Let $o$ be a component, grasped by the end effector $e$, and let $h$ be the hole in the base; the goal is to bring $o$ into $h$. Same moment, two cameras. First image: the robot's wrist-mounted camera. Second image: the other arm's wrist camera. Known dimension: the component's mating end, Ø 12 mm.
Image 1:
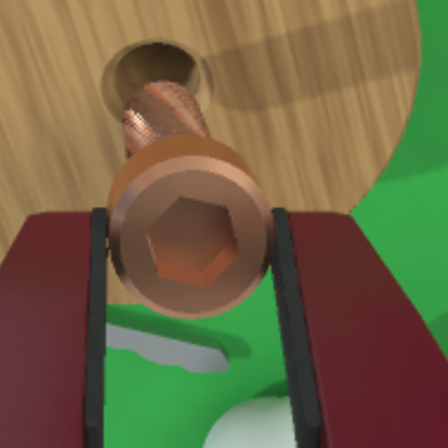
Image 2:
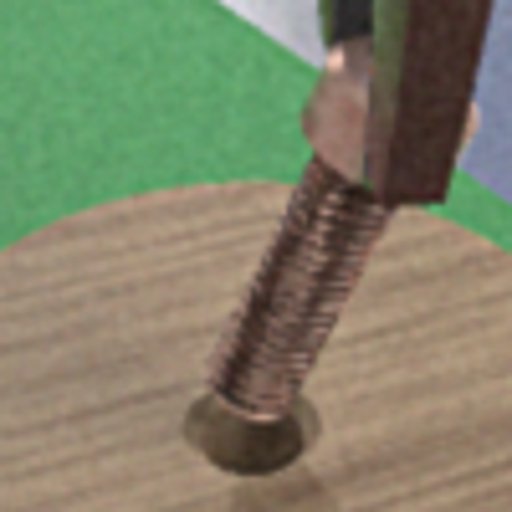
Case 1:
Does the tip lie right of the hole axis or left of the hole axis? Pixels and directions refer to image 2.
left

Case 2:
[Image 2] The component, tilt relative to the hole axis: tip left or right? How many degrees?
left, 20.6 deg

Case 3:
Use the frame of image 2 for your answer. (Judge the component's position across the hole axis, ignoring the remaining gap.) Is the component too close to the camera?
Yes.

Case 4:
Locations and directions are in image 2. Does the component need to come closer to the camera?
No.
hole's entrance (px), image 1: [157, 87]
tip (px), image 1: [161, 118]
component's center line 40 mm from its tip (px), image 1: [186, 215]
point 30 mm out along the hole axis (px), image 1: [161, 220]
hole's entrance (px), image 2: [252, 426]
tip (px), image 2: [247, 388]
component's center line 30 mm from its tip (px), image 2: [344, 203]
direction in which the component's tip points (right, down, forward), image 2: [-0.41, 0.79, 0.45]
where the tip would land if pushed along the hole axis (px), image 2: [245, 430]
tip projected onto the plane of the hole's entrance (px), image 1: [160, 91]
